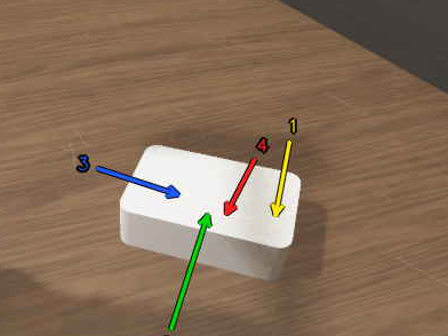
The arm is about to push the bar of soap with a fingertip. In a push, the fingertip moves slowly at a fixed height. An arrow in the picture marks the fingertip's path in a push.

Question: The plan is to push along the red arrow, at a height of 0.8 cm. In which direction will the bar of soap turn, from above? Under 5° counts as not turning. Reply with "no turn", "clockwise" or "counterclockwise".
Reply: clockwise
